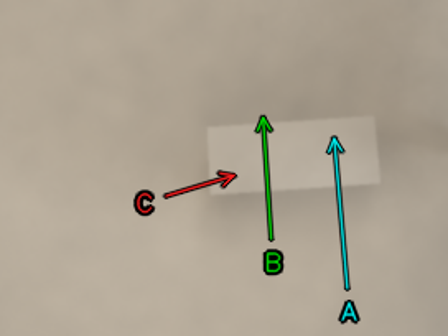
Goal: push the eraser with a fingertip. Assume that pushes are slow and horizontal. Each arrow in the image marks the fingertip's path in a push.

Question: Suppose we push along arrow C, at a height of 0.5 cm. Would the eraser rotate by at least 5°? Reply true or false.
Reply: false
